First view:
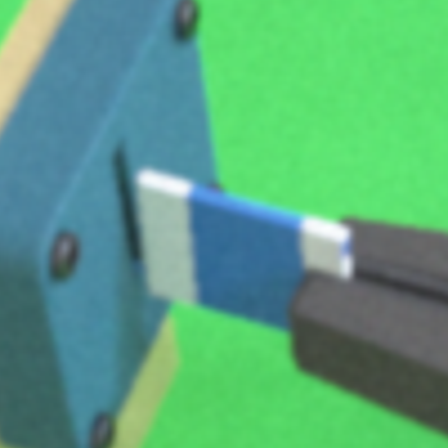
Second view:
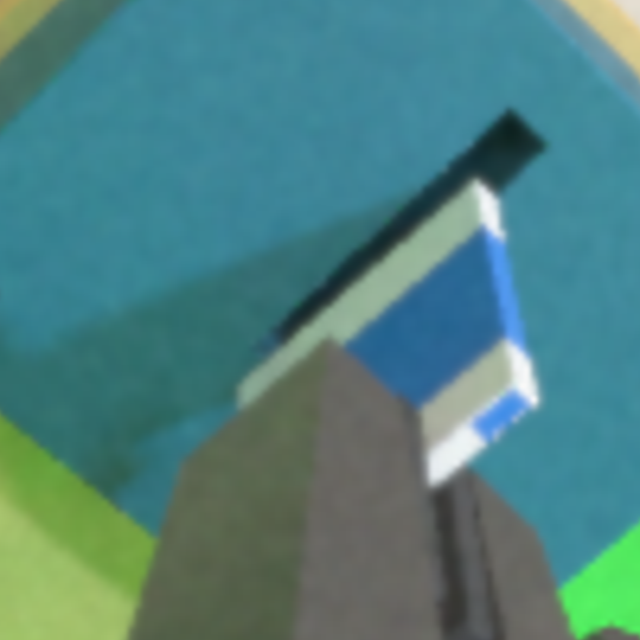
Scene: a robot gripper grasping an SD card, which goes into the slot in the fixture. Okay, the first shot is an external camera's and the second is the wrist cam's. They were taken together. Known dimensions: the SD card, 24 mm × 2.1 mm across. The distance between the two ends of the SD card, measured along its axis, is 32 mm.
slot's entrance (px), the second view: (399,249)
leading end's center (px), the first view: (145,233)
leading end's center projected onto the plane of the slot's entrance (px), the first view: (131,230)
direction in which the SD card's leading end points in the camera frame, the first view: [-0.94, -0.29, 0.19]
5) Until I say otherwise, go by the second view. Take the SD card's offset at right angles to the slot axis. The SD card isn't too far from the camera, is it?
Yes, it is.
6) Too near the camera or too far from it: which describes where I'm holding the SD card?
Too far from it.
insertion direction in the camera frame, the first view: [-0.95, -0.23, 0.19]
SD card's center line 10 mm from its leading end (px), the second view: (369,354)
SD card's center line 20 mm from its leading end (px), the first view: (270,269)
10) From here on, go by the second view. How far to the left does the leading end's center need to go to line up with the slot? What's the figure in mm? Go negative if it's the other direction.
-3.4
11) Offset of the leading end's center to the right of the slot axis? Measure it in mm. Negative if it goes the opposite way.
-3.4
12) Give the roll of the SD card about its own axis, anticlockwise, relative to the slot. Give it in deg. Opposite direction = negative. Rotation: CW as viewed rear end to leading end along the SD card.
-1
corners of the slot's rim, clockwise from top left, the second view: (255,347), (509,110), (548,148), (294,382)
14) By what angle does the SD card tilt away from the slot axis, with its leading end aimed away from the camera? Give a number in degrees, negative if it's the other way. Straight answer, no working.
1
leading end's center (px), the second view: (363,293)
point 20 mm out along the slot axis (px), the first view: (257,238)
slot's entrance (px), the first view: (129,211)
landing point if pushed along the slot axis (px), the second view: (360,280)
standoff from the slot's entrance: 2.2 mm
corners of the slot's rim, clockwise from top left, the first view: (123,137), (145,261), (135,281), (112,158)
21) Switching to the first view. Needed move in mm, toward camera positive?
2.7 mm
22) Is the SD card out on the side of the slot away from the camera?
Yes
